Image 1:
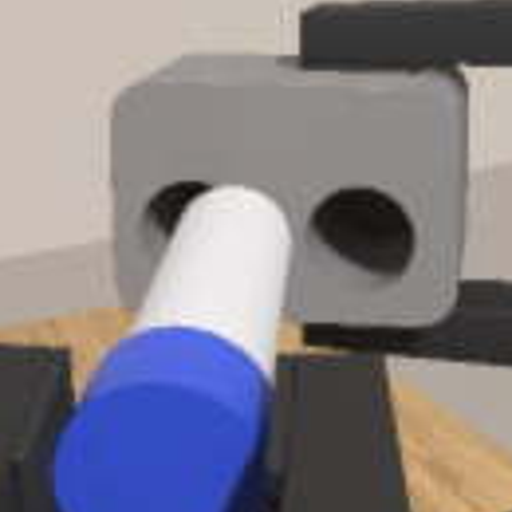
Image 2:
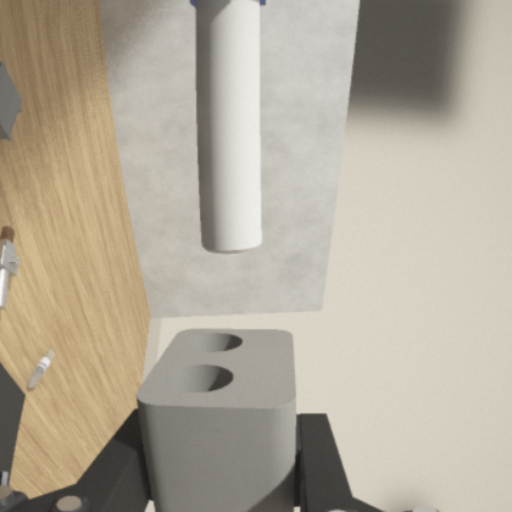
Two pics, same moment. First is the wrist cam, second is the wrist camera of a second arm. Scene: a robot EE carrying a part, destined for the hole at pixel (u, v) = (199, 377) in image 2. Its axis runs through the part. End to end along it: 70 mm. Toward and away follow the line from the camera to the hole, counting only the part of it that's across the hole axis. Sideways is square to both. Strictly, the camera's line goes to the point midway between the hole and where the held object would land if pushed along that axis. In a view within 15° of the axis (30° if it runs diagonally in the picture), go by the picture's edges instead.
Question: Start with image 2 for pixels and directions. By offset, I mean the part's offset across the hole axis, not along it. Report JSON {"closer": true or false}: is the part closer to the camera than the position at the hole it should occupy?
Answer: {"closer": false}
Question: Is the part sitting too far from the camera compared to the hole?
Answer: Yes
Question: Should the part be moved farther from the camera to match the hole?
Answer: No
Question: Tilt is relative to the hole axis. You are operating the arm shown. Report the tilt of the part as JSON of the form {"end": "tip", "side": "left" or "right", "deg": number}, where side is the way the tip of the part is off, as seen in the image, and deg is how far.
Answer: {"end": "tip", "side": "right", "deg": 2}
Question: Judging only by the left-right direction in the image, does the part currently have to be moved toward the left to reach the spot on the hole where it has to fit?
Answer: Yes
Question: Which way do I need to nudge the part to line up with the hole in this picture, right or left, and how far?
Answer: Left, 8.4 mm
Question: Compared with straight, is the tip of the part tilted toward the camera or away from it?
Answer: The tip is tilted 6° away from the camera.
